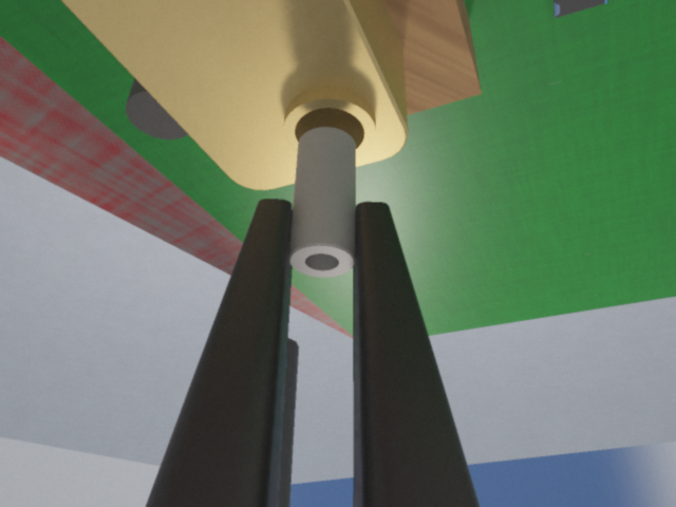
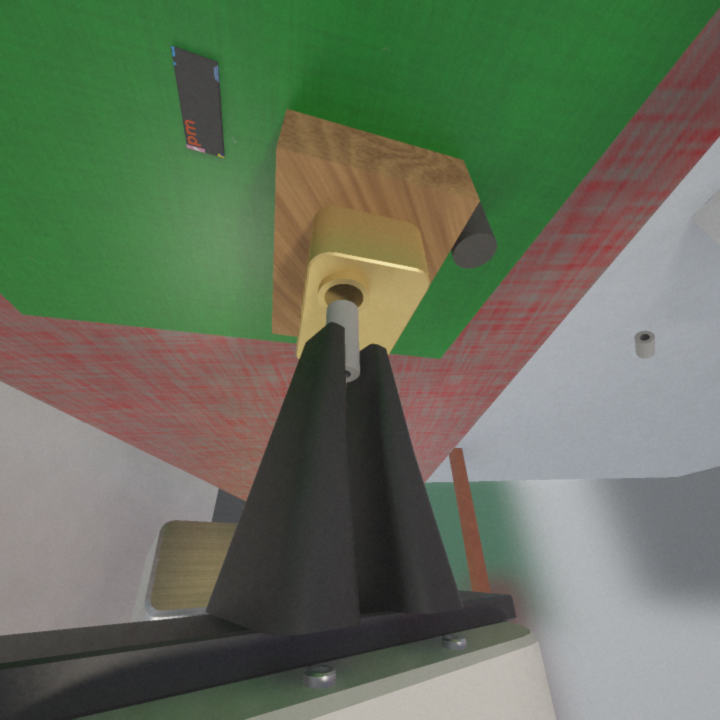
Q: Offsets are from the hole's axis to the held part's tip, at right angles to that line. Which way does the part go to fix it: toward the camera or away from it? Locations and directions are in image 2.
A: Toward the camera, 1.5 mm.

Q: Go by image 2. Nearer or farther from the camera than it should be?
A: farther

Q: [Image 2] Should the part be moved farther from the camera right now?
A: No
